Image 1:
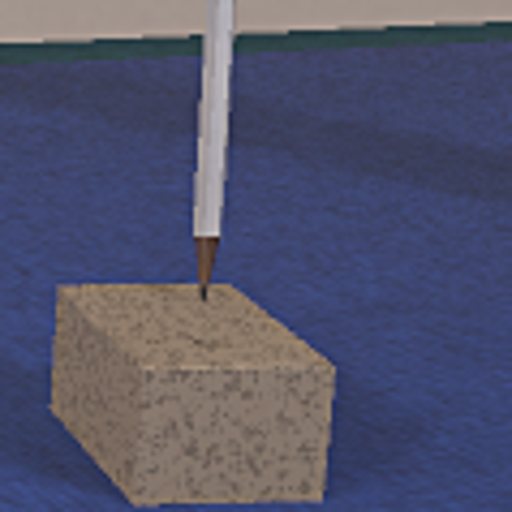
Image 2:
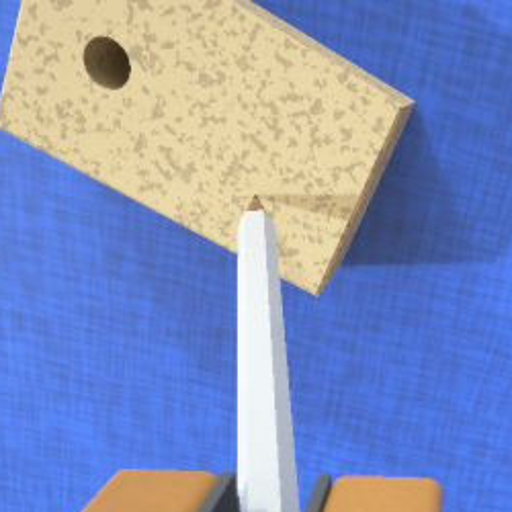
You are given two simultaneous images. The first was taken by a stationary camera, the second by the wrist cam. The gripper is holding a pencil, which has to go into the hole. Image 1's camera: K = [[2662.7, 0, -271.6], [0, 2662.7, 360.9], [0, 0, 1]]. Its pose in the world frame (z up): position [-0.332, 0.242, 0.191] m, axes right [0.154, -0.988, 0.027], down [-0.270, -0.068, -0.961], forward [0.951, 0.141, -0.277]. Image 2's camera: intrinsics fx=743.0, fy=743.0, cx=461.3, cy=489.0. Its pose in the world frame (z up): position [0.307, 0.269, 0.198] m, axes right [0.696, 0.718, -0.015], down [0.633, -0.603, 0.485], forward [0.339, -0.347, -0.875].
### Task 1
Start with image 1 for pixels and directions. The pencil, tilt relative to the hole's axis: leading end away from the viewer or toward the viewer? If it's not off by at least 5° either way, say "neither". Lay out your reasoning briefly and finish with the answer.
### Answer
If it were straight, the pencil would be seen about 76° from end-on
It's seen about 95° from end-on
Its back end leans 95 - 76 = 19° away from the viewer, so its leading end points toward the viewer
Final answer: Toward
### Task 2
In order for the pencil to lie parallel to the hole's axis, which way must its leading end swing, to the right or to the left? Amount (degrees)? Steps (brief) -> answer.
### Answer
Leading end at (203, 303)
50 mm back along its center line: (215, 94)
If it were straight, that would be at (219, 95)
The difference has a component of 3.9 px to the left
At about 4.31 px/mm, that's 3.9 / 4.31 = 0.9 mm
Its back end leans asin(0.9 / 50) = 1° that way, so its leading end points to the right
Final answer: 1° left
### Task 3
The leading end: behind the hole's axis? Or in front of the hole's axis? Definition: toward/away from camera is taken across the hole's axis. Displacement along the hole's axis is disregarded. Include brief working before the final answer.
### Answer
Image 1: leading end at (203, 303), hole at (213, 343)
Image 2: leading end at (255, 196), hole at (107, 63)
Let g be the gap along the axis, d the offset away from image 1's camera, and s the offset to the right in image 1
s ≈ -3.0 mm
In image 1 it looks 9.5 mm out along the axis: 0.97 g + 0.26 d = 9.5
In image 2 it looks -24.4 mm out along the axis: 0.4 g - 0.64 d + 0.66 s = -24.4
Solving: g = 0.3 mm, d = 35.2 mm
Final answer: Behind
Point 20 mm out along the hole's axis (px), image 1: (220, 257)
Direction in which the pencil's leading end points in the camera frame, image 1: [-0.07, 1.00, -0.05]
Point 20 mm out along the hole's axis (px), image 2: (56, 61)
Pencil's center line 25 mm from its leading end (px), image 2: (257, 246)
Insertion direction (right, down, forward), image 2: [0.02, -0.48, 0.87]
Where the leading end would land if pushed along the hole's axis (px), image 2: (255, 196)
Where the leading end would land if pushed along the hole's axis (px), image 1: (203, 304)
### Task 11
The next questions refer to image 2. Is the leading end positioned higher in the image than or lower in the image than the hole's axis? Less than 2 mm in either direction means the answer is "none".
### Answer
Lower
